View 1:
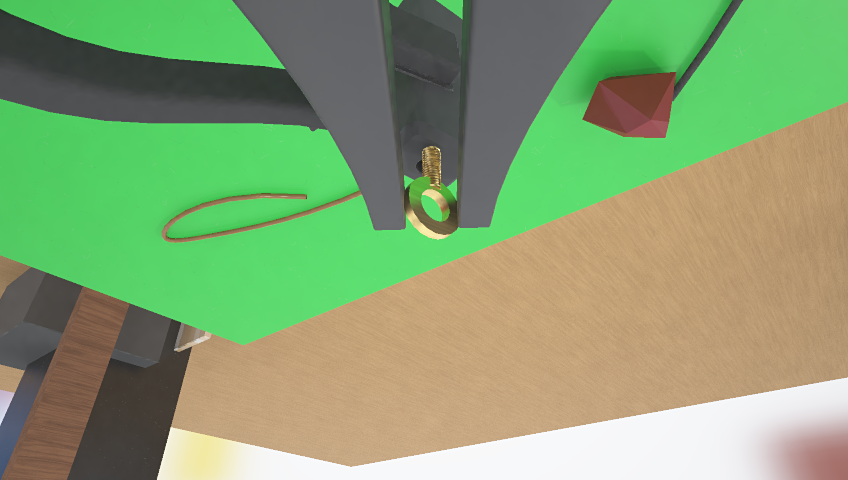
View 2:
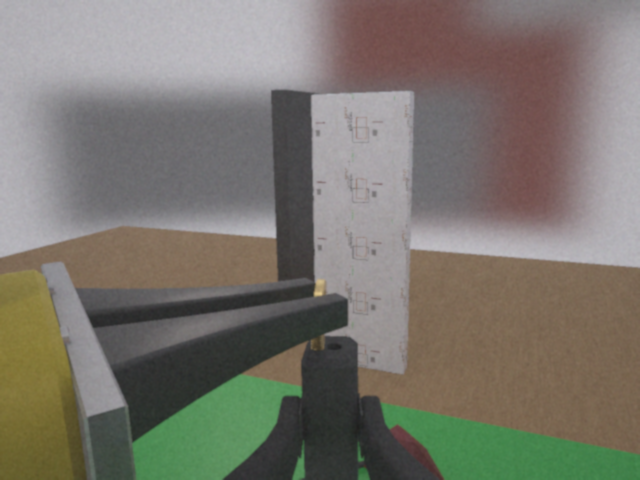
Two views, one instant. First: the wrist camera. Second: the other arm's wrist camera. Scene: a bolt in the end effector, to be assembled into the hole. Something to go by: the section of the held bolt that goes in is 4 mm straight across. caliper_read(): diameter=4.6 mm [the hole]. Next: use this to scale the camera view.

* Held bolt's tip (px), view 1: (431, 151)
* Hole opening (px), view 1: (426, 167)
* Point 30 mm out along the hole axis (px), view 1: (428, 282)
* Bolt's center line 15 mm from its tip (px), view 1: (431, 209)
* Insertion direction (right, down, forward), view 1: [-0.01, -0.82, 0.57]
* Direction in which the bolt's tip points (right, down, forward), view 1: [0.00, -0.86, 0.50]
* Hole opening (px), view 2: (334, 346)
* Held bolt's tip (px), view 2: (317, 348)
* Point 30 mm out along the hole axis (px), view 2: (332, 250)
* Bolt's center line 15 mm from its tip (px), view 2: (320, 300)
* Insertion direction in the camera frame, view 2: [0.02, 0.97, 0.23]
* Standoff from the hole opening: 0 mm
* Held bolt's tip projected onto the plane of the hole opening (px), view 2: (317, 349)
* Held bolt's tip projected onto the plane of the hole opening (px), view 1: (431, 150)
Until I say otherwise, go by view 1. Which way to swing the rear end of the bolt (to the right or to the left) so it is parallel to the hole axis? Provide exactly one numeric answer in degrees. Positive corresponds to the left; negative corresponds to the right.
-1
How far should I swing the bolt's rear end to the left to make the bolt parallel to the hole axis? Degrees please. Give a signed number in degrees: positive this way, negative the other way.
-1
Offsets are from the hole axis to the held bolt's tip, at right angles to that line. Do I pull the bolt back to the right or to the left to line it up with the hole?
left
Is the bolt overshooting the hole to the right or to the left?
right
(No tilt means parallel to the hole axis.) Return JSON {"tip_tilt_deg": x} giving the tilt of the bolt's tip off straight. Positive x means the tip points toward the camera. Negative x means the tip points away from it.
{"tip_tilt_deg": 5}
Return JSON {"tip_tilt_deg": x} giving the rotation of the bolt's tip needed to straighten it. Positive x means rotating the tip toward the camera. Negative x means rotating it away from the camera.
{"tip_tilt_deg": -5}
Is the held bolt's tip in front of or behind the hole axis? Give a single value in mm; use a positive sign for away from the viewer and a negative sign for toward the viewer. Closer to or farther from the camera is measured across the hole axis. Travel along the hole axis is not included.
-5
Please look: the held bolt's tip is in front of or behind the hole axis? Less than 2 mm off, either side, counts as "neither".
In front
